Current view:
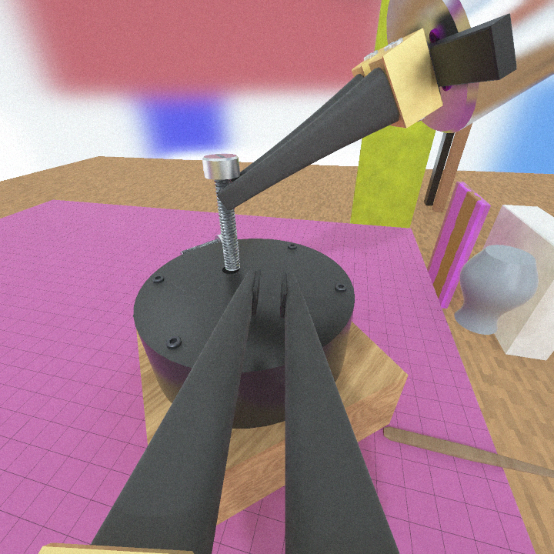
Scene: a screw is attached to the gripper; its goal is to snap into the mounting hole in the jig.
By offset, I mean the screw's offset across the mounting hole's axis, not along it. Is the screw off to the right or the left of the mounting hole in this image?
The right

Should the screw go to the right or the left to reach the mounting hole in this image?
The left

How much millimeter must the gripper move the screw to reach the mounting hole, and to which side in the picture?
1.3 mm to the left

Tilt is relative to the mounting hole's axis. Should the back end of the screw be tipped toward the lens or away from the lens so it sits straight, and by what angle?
Toward the lens, 2°
